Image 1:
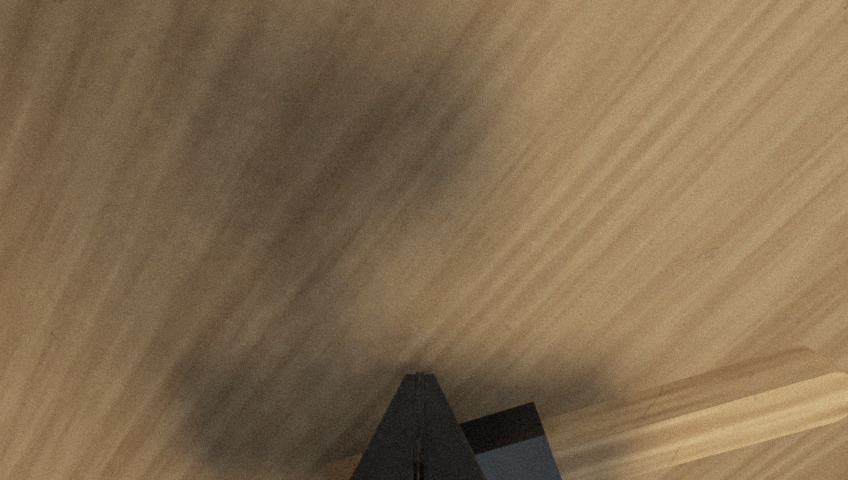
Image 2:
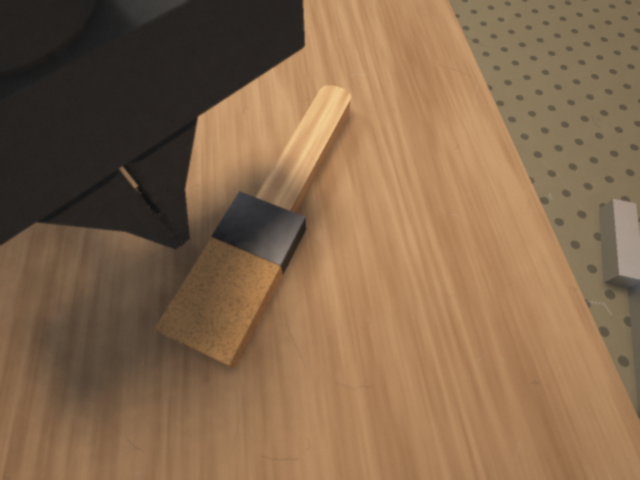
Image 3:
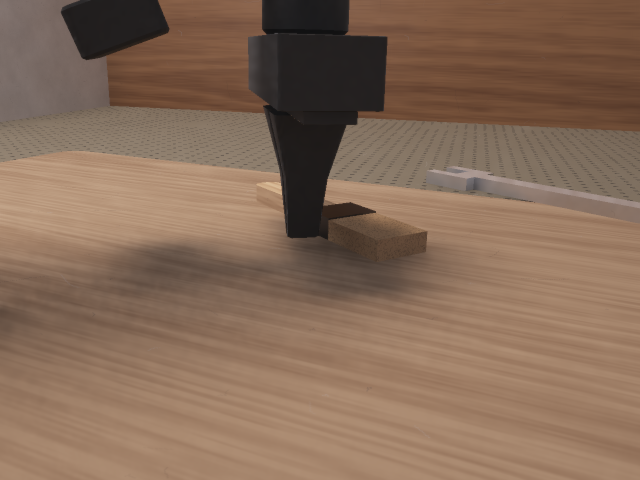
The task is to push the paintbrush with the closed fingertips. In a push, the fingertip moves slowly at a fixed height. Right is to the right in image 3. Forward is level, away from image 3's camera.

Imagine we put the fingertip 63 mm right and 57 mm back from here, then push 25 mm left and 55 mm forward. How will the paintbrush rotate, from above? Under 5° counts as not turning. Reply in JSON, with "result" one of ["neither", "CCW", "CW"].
{"result": "neither"}
